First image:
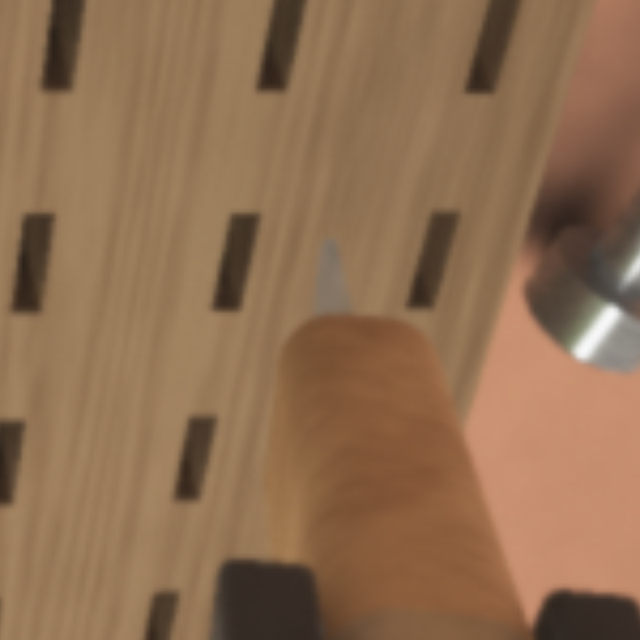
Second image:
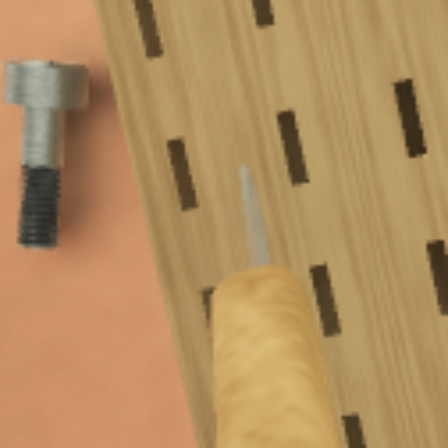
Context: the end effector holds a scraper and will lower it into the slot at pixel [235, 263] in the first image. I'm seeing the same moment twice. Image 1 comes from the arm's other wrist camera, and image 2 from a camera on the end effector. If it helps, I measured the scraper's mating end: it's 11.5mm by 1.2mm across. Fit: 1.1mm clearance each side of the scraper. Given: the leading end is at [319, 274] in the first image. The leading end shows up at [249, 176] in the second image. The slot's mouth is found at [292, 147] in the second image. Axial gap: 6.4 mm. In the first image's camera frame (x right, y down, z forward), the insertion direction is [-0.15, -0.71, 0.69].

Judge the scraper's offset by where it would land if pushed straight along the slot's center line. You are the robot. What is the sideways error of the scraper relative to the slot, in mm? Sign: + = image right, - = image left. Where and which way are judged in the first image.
+8.2 mm
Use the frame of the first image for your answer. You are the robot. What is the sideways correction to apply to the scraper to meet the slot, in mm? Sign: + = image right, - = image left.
-8.2 mm
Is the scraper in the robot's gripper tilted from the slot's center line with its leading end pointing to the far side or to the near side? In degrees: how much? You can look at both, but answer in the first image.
Far side, 28°
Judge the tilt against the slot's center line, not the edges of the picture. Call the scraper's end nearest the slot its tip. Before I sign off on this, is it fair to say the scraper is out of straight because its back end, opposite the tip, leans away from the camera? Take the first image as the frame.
No
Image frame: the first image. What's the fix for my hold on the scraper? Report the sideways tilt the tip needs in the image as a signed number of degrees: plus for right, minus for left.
-3°
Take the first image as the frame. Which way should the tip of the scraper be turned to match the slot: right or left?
Left
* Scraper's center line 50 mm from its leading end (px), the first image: [346, 407]
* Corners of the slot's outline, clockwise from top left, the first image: [230, 213], [261, 212], [240, 311], [210, 311]
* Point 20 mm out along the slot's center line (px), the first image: [274, 381]
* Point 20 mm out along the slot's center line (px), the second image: [261, 152]
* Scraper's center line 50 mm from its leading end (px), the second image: [264, 306]
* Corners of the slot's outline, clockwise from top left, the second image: [275, 113], [293, 108], [309, 181], [291, 185]
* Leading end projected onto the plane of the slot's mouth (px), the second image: [259, 174]
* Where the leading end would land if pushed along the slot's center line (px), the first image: [306, 238]
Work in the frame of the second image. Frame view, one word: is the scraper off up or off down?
down
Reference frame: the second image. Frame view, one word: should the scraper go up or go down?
up
